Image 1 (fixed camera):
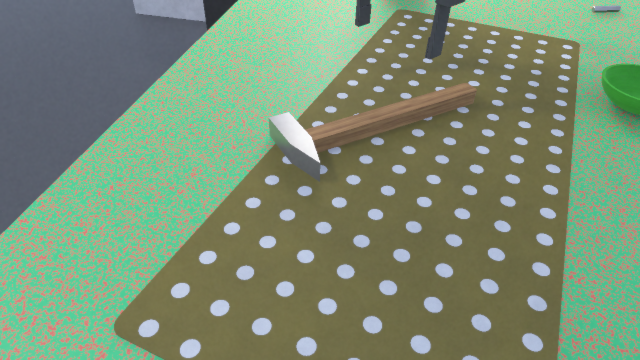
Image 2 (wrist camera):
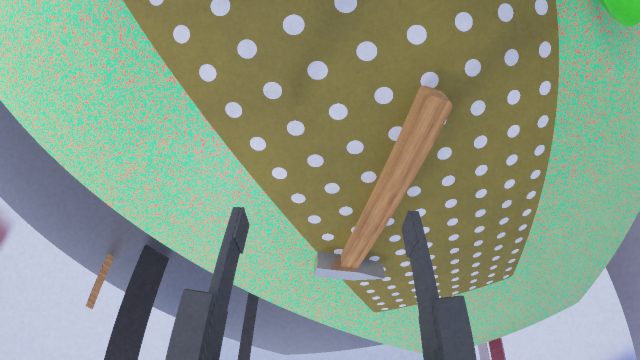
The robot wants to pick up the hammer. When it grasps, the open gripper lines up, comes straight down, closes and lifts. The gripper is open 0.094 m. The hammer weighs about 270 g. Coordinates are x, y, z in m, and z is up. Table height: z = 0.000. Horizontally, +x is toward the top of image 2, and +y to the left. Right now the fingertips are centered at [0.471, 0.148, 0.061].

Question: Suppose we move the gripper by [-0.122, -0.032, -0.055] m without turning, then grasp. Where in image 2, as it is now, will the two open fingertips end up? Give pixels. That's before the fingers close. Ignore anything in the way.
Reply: [310, 248] and [396, 248]

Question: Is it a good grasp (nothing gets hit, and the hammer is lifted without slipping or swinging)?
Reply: Yes

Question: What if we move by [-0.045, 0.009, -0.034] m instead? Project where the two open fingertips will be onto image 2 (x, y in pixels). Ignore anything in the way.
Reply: [256, 217] and [373, 220]

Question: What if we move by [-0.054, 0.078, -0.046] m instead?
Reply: [190, 209] and [288, 214]
